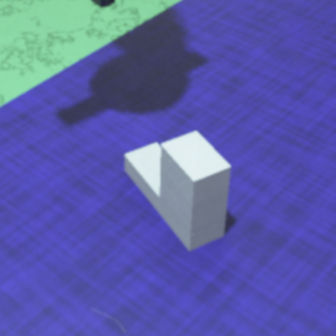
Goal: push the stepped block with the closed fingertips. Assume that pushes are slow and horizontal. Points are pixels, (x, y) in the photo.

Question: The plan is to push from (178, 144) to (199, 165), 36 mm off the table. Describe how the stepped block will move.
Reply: It slides, and turns clockwise by about 10° (seen from above).
